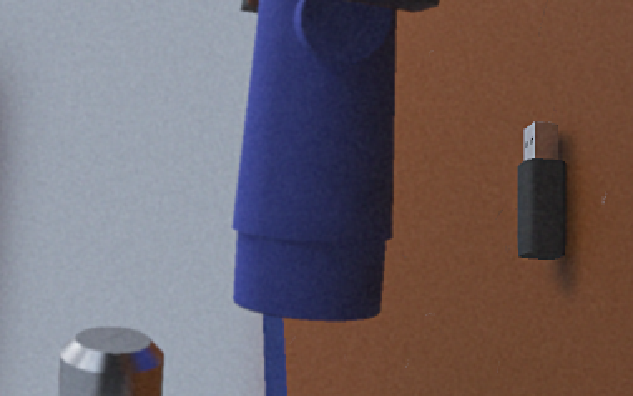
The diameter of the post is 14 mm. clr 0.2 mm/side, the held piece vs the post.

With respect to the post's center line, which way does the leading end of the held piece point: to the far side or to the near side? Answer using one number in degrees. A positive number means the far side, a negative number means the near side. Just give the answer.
-7
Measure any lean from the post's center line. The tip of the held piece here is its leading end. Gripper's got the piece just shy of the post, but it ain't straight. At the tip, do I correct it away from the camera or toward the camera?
Away
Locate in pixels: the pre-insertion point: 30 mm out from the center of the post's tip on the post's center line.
x=121, y=113
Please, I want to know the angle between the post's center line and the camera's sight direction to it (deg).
70°
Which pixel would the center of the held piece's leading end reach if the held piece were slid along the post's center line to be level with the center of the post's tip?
x=301, y=348
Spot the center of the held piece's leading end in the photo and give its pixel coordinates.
x=305, y=306
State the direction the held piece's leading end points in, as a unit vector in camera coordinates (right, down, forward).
[-0.04, 0.99, 0.14]
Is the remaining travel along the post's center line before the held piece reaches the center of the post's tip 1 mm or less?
no
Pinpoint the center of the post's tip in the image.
x=112, y=339
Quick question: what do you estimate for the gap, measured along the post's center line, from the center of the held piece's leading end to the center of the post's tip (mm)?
5.9 mm
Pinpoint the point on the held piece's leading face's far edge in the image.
x=299, y=293
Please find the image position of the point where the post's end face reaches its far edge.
x=116, y=326
